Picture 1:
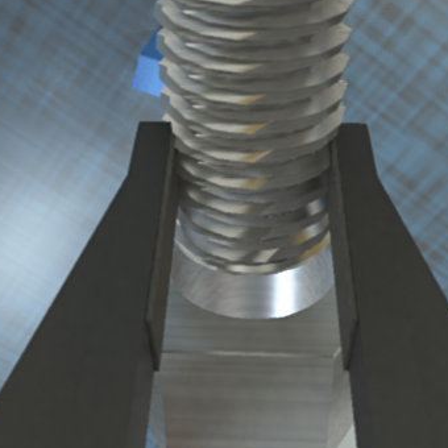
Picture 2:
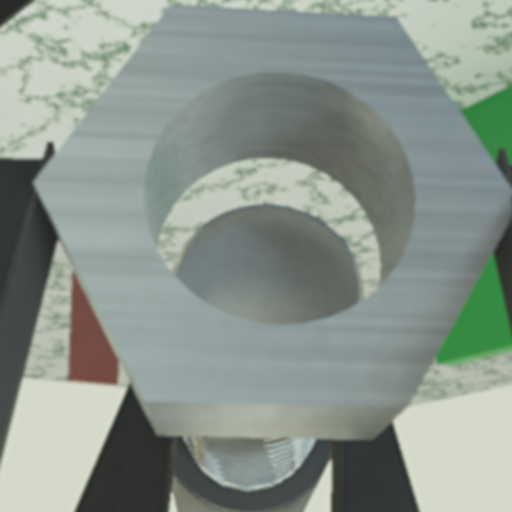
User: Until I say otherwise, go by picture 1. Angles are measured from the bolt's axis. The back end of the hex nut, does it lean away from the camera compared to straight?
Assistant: No
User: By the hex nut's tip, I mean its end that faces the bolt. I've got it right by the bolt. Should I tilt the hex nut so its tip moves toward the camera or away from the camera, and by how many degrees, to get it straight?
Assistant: Tip toward the camera, 5°
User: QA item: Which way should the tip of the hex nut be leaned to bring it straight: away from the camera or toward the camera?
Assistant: The tip should be leaned 5° toward the camera.
